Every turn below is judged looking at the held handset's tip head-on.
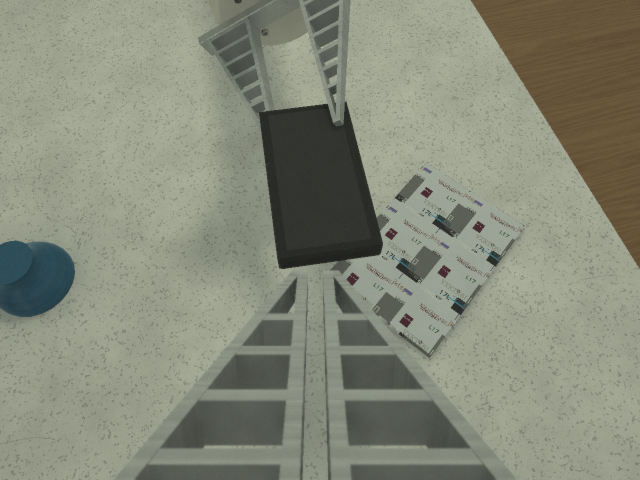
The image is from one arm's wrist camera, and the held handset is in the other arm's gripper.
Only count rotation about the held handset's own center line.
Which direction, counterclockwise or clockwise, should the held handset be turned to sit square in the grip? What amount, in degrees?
counterclockwise, 26°
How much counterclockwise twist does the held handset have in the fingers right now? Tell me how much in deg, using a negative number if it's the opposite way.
-26
